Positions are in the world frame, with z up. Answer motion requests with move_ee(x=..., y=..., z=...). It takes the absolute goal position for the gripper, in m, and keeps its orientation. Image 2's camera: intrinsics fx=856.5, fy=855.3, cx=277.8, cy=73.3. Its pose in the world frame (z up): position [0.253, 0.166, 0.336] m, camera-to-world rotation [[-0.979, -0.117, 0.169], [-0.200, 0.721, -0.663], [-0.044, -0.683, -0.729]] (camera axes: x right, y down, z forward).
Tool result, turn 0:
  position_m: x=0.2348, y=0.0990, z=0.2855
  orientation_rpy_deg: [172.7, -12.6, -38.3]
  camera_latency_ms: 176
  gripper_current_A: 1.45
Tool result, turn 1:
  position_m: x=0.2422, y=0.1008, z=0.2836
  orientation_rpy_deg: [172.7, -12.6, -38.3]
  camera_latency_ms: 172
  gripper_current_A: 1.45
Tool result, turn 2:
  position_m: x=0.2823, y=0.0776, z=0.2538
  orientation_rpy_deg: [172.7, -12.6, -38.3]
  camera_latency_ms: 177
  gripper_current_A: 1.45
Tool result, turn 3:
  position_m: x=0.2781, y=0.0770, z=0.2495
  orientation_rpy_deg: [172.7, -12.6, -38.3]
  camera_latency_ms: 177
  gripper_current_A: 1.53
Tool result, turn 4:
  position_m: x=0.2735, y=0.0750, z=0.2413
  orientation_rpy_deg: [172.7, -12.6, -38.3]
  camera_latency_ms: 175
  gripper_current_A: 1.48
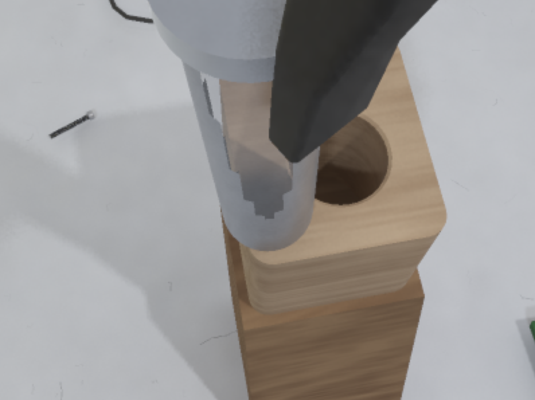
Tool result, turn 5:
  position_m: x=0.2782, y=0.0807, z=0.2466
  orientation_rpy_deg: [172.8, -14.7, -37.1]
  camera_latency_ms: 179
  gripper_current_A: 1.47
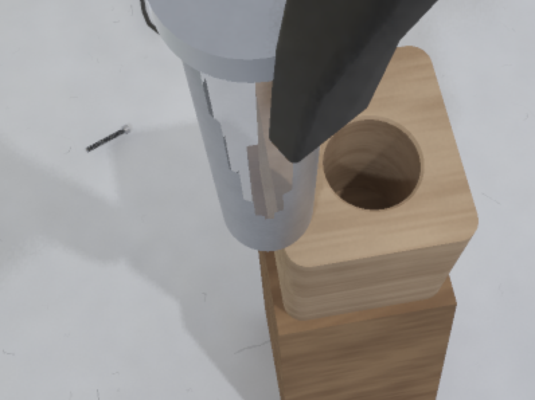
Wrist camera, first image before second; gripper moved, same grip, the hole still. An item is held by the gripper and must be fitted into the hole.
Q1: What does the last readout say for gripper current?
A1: 1.47 A

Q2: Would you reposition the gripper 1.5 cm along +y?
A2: move_ee(x=0.2782, y=0.0957, z=0.2466)

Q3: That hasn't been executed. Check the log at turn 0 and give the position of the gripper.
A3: x=0.2348, y=0.0990, z=0.2855
